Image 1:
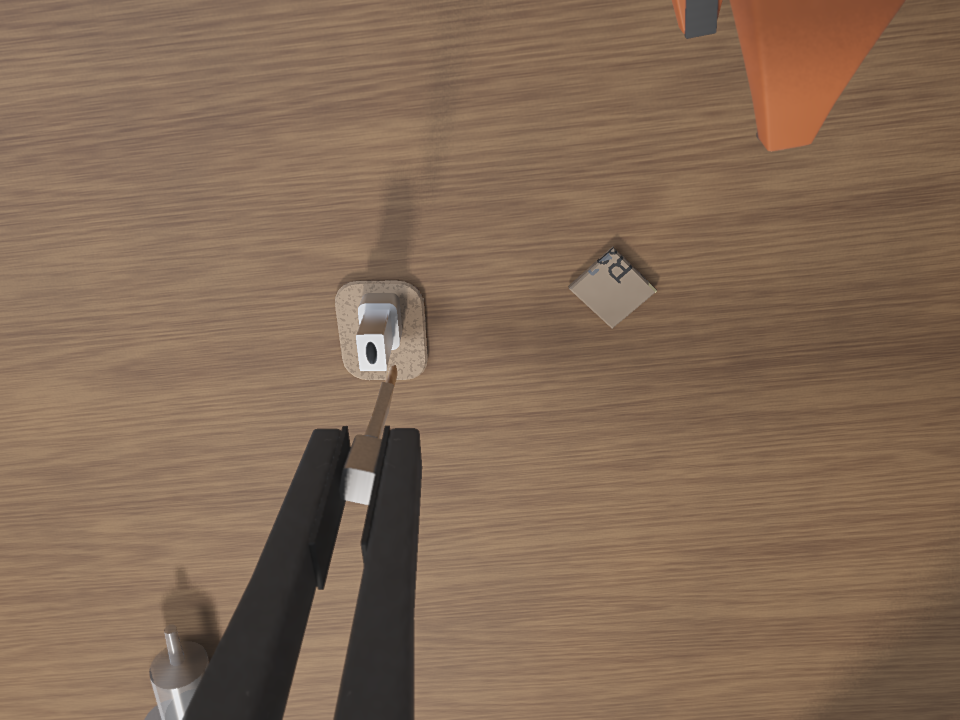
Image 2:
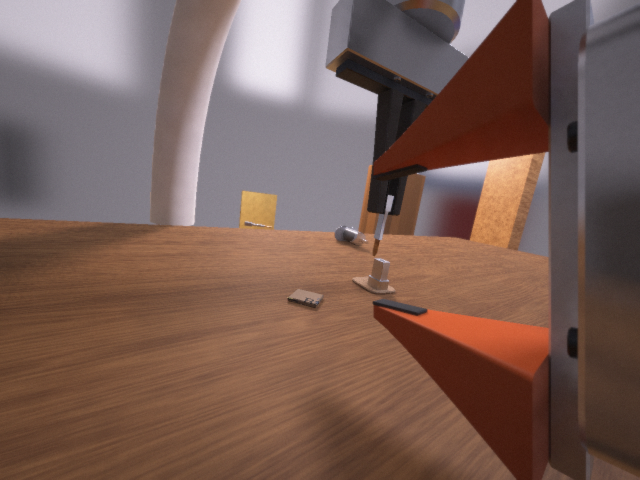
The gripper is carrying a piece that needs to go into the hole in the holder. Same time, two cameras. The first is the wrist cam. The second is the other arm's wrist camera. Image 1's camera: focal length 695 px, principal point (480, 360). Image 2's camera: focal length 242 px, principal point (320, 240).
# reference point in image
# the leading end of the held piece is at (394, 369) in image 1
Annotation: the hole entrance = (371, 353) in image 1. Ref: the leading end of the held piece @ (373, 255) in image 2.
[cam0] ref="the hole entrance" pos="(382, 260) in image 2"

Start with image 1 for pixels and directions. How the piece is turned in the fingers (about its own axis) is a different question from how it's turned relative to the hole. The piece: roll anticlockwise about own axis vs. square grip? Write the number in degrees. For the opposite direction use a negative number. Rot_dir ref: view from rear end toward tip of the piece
-14
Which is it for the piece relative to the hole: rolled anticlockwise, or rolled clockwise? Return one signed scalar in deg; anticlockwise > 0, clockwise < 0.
-14
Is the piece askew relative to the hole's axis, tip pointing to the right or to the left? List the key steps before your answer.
Tip at (394, 369)
50 mm back along its center line: (358, 483)
If it were straight, that would be at (367, 487)
The difference has a component of 10.1 px to the left
At about 4.55 px/mm, that's 10.1 / 4.55 = 2.2 mm
Its rear end leans asin(2.2 / 50) = 3° that way, so its tip points to the right
Final answer: Right
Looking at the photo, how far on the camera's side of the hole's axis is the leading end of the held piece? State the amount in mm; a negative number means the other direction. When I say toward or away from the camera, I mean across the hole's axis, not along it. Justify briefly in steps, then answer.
Image 1: tip at (394, 369), hole at (371, 353)
Image 2: tip at (373, 255), hole at (382, 260)
Let g be the gap along the axis, d the offset away from image 1's camera, and s the offset to the right in image 1
s ≈ 7.3 mm
In image 1 it looks 2.8 mm out along the axis: 0.52 g + 0.85 d - 0.03 s = 2.8
In image 2 it looks 2.5 mm out along the axis: 0.98 g + 0.19 d - 0.1 s = 2.5
Solving: g = 3.0 mm, d = 1.7 mm
Final answer: -1.7
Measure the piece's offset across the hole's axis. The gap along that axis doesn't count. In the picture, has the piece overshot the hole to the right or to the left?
It has overshot to the right.
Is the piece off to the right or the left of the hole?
It's off to the right.
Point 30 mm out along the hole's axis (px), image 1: (353, 413)
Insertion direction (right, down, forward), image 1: [0.01, -0.51, 0.86]
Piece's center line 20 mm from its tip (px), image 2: (379, 232)
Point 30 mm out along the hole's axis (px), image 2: (388, 225)
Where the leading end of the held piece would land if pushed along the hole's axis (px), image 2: (373, 259)
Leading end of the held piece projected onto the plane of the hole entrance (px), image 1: (395, 364)
